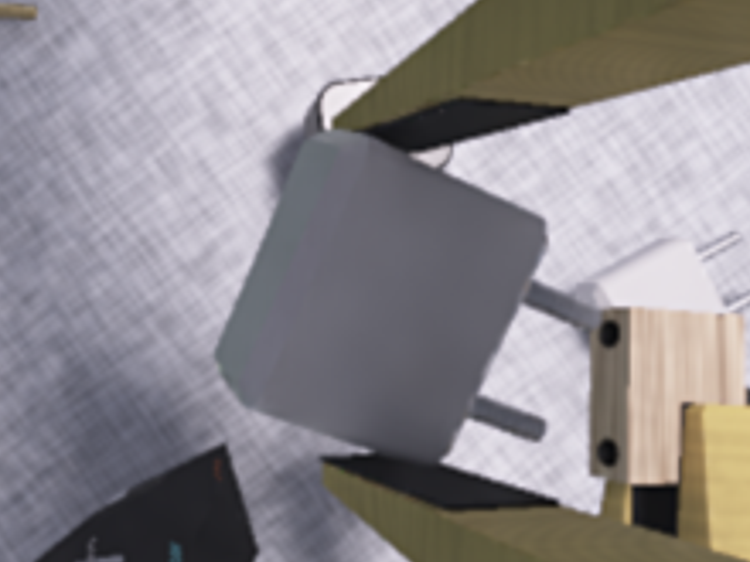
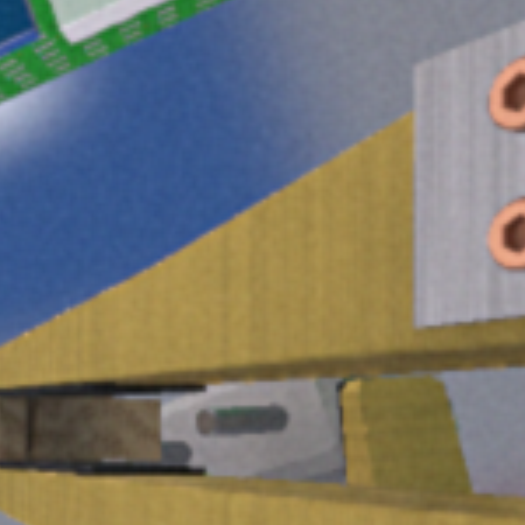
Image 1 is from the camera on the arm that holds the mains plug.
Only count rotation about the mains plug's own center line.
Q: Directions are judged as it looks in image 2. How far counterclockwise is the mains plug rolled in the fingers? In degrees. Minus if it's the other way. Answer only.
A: 13.6
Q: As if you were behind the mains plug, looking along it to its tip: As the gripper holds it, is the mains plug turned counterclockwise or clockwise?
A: clockwise
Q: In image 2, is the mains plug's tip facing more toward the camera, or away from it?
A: toward
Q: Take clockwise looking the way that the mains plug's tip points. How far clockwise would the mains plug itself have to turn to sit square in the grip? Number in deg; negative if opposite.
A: -13.6
